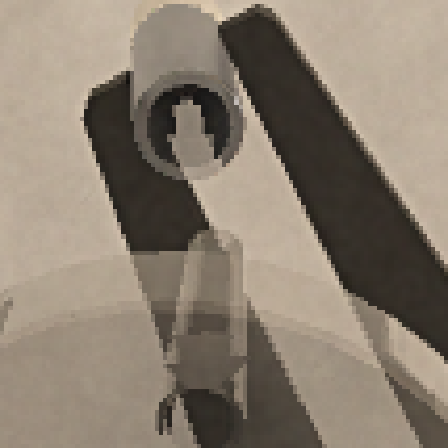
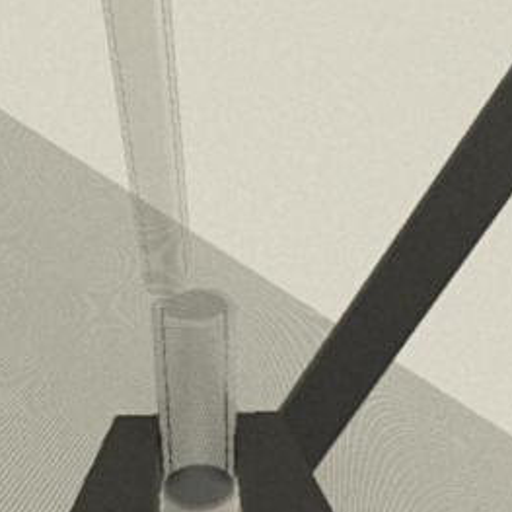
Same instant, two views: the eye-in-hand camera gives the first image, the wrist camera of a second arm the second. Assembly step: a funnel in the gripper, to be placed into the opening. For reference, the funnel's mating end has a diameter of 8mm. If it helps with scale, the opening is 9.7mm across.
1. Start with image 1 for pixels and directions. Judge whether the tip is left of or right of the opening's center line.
right

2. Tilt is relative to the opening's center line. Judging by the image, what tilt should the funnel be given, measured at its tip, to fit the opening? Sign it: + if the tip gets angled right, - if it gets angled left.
-4.3°

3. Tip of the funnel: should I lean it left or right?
Left.

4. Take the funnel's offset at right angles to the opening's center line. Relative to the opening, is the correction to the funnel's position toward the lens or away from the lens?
Toward the lens

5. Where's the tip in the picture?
(216, 256)

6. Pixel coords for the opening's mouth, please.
(188, 126)

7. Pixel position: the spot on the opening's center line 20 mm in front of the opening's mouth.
(195, 179)

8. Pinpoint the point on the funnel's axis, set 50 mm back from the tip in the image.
(198, 435)

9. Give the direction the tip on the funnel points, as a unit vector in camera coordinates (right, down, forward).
[-0.01, -0.47, 0.88]

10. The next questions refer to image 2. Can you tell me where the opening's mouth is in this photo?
(193, 304)

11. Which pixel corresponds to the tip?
(169, 285)

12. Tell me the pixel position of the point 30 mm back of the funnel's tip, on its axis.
(140, 40)

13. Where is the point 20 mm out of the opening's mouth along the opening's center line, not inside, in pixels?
(189, 171)

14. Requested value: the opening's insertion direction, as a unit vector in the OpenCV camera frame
[-0.01, 0.81, 0.59]

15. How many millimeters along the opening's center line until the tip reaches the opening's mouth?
9.2 mm

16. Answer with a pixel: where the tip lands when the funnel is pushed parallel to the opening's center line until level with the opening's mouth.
(172, 346)

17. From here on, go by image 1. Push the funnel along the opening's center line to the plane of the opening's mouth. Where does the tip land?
(212, 230)

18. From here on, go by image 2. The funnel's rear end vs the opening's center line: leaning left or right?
left

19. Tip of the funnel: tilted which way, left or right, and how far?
3.6° to the right

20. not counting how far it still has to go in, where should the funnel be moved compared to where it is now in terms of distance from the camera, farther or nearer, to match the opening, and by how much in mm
farther, 12.0 mm
